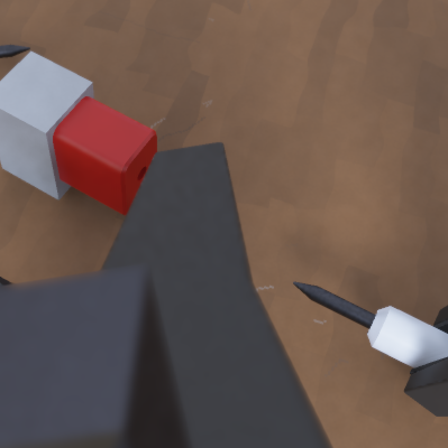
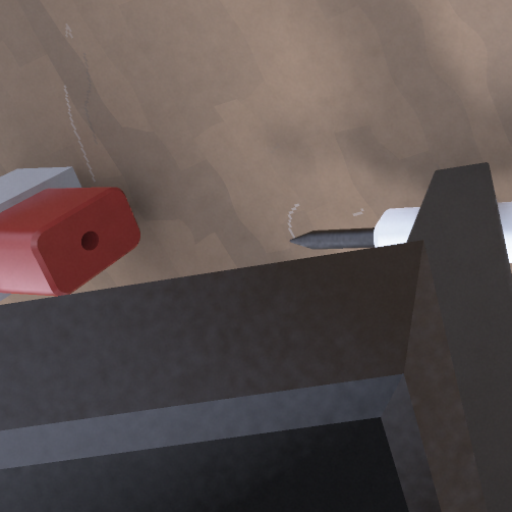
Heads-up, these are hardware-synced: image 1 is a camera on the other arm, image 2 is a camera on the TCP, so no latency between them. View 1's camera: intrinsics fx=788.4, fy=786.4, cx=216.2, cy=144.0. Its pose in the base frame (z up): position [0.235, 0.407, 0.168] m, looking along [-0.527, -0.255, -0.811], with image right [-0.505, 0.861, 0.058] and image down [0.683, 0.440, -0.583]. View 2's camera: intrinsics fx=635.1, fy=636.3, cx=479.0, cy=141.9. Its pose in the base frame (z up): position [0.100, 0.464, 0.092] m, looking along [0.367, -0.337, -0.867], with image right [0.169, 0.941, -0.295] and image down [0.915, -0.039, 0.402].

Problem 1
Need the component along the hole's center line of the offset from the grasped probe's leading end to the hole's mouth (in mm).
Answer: 42.5

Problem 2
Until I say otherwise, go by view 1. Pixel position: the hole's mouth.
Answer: (142, 173)

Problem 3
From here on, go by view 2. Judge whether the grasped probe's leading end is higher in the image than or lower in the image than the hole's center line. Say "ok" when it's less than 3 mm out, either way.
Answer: ok

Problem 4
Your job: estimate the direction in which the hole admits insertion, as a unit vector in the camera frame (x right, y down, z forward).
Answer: [-0.94, 0.04, 0.34]

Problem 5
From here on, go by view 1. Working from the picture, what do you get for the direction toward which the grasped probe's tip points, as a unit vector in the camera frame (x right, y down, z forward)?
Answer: [-0.88, -0.41, 0.22]

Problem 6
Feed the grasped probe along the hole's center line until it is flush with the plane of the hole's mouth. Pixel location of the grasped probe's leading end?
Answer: (135, 196)

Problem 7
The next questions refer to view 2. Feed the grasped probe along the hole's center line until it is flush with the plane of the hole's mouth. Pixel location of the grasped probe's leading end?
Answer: (119, 238)

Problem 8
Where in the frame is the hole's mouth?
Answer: (90, 240)

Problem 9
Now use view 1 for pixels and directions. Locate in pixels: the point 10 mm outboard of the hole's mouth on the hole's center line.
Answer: (178, 193)

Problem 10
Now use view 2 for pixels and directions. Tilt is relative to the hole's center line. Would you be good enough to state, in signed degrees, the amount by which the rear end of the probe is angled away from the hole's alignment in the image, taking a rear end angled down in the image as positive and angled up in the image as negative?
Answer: -3°

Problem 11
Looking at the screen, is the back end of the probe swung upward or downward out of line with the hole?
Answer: upward

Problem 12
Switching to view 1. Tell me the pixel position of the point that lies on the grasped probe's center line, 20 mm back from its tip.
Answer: (375, 323)

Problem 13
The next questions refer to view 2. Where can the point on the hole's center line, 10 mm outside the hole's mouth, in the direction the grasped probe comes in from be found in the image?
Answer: (128, 241)

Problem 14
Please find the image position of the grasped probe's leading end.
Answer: (290, 240)

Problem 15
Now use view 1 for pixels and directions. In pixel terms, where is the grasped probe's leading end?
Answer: (293, 282)

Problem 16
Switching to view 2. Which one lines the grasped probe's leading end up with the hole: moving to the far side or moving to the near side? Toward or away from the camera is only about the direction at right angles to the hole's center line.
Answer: Near side

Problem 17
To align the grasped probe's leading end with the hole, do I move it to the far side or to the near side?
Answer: Near side
